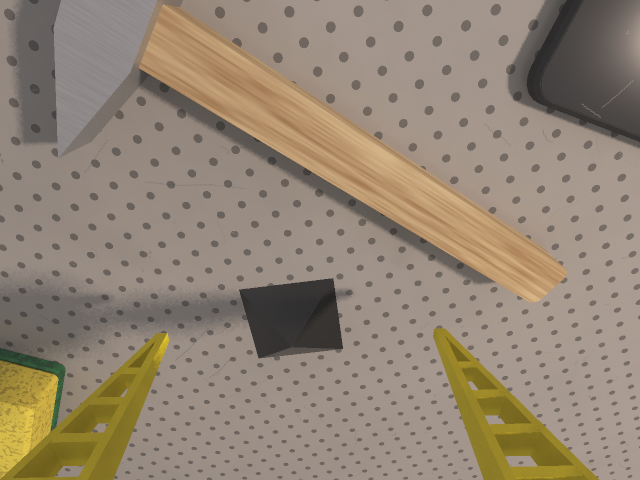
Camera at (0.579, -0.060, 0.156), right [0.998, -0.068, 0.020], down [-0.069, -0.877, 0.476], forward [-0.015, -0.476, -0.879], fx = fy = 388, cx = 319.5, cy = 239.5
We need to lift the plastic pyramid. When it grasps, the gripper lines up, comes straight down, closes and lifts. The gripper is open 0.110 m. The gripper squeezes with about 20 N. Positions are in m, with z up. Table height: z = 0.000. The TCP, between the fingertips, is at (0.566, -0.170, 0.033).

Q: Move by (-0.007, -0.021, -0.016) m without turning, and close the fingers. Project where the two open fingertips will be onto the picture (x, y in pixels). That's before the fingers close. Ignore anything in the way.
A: (175, 347) and (406, 343)

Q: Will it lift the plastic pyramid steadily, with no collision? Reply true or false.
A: false
